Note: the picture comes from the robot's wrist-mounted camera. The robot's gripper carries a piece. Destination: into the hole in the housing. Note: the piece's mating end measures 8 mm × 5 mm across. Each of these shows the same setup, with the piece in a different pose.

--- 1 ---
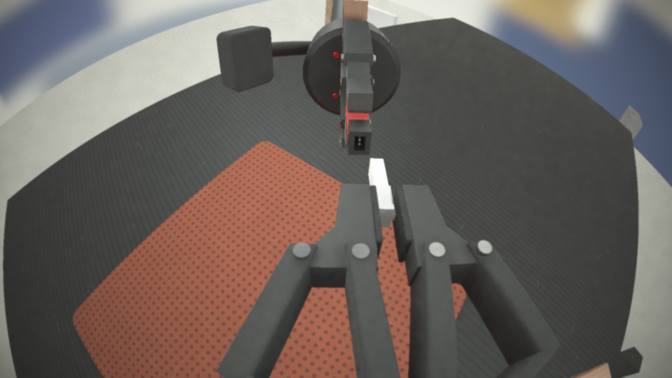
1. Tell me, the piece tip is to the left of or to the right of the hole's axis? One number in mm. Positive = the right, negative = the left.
5
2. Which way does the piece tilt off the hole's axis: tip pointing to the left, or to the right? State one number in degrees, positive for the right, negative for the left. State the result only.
0
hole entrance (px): (359, 143)

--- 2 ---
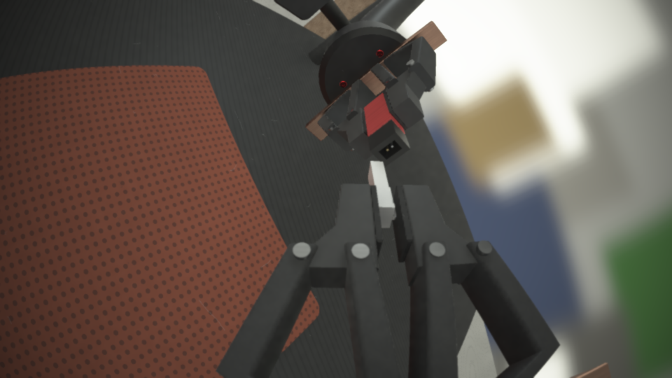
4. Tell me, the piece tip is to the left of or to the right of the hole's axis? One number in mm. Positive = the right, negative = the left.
-8
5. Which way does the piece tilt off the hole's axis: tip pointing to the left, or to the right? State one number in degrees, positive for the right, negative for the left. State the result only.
-2
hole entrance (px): (390, 150)

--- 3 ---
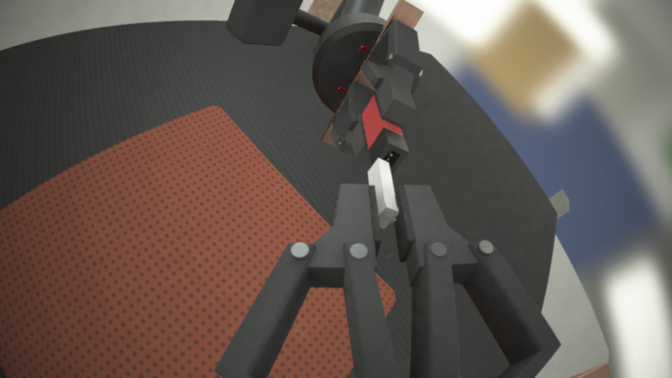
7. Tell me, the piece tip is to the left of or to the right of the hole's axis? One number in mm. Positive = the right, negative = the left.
-6
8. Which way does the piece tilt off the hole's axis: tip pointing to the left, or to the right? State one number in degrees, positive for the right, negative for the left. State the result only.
2
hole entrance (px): (390, 159)

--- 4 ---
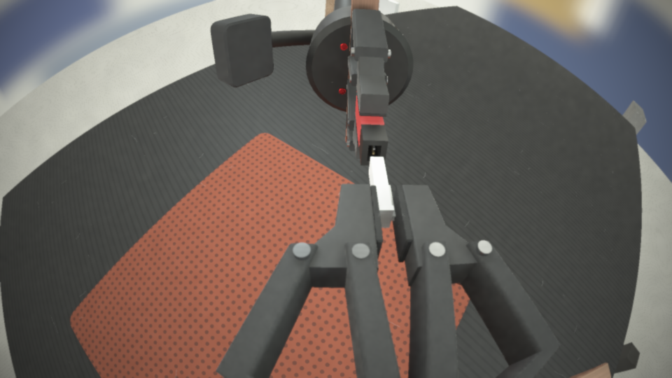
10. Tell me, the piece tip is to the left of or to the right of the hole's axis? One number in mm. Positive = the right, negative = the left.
0
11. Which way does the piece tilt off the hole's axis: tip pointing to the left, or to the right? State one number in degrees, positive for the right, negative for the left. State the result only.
0
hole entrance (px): (374, 153)

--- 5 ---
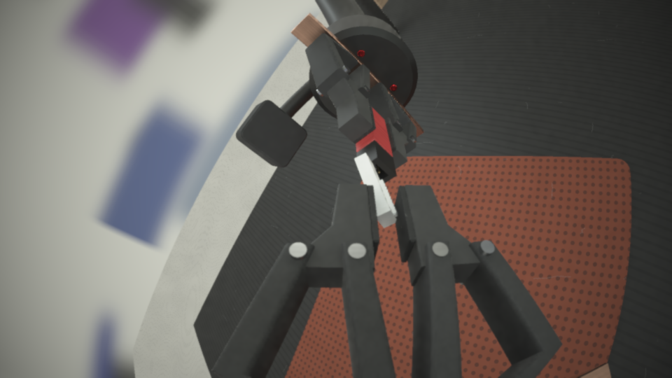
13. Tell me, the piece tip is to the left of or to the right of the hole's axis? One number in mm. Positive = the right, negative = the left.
-5
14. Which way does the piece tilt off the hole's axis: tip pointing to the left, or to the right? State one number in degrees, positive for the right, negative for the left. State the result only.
-13
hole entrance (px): (377, 173)

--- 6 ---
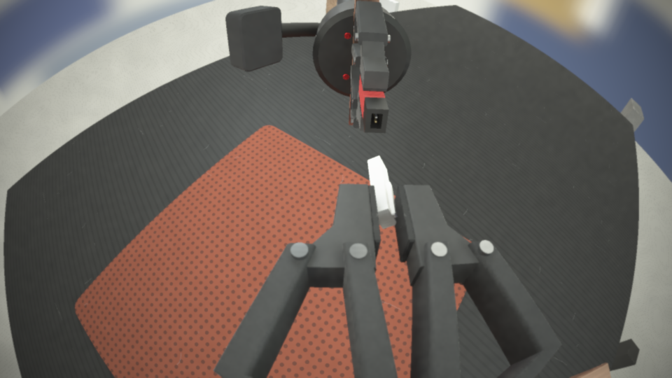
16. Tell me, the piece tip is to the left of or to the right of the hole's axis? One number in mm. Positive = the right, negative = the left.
-3
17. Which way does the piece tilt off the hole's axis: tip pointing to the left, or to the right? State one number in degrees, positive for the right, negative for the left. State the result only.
0
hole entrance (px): (376, 121)

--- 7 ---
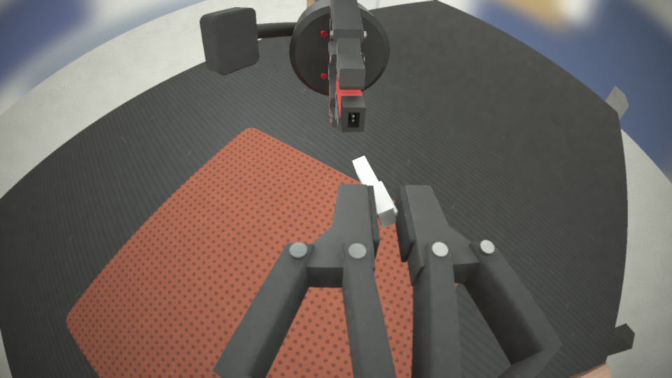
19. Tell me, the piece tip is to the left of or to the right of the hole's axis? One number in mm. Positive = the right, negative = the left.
-1
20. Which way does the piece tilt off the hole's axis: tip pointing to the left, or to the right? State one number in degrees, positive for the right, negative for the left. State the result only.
-12
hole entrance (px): (353, 120)

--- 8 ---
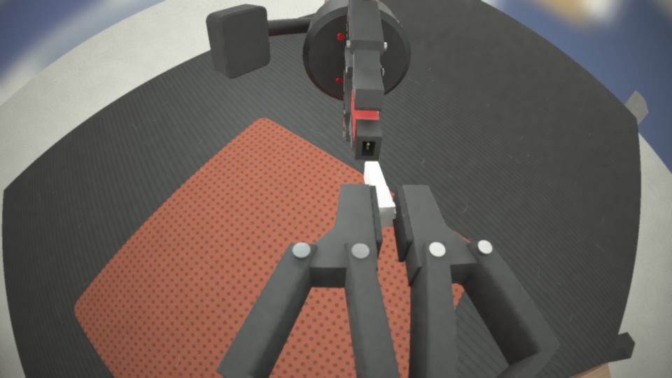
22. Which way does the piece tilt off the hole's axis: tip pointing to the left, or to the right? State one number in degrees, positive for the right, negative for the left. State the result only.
-7
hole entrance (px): (368, 148)
